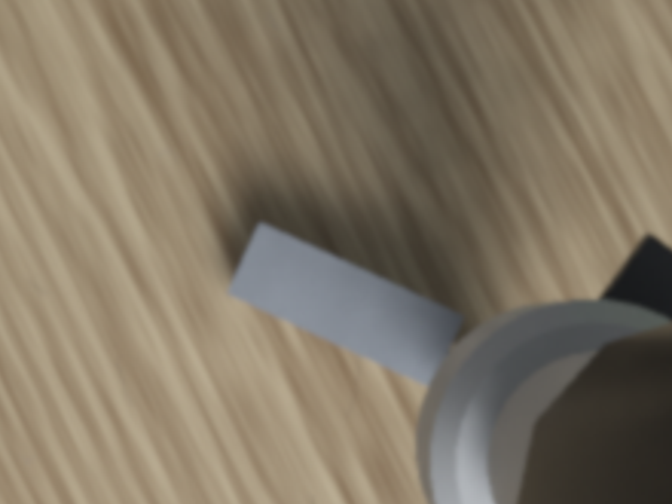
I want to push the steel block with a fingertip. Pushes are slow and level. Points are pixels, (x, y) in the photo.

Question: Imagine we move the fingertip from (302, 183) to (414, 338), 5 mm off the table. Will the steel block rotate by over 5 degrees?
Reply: Yes

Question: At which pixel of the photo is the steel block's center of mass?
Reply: (344, 305)

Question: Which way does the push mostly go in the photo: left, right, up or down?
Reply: down
